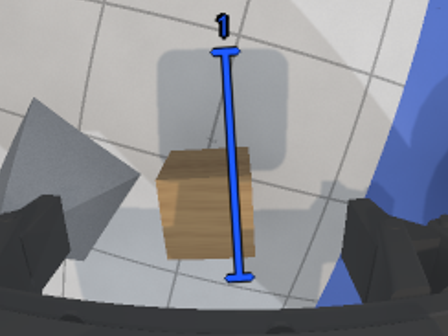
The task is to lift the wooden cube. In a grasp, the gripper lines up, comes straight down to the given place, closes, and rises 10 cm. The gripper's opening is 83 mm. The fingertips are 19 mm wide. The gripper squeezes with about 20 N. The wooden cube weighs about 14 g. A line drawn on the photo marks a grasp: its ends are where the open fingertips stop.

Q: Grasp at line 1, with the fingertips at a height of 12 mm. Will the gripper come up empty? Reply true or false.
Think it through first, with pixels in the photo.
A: Open fingertips: (225, 51) and (239, 277)
Way in: clear.
The fingers overlap it by 16 mm from their tips.
Width at the pads: 27 mm
Once gripped, the pads press on it head-on.
Weight: about 14 g
Center of mass: (209, 201), 9 mm horizontally from the middle of where it's gripped
The pads can hold that.
Answer: false
